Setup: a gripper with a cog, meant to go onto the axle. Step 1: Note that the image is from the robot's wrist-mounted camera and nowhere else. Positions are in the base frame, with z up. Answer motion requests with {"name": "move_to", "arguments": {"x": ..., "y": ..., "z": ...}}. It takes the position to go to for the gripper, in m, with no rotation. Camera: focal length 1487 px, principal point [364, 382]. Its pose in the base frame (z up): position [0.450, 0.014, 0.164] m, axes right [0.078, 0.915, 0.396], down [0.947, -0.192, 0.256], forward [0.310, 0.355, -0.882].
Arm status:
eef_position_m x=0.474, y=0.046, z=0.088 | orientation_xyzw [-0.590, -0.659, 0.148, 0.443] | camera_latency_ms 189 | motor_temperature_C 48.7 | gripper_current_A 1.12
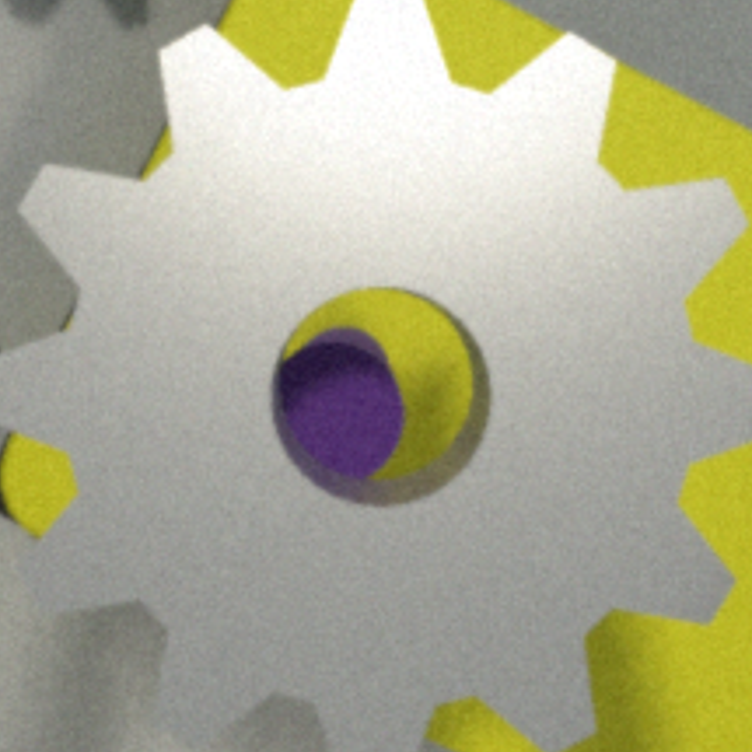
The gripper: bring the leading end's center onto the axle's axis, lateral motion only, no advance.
{"name": "move_to", "arguments": {"x": 0.476, "y": 0.043, "z": 0.087}}
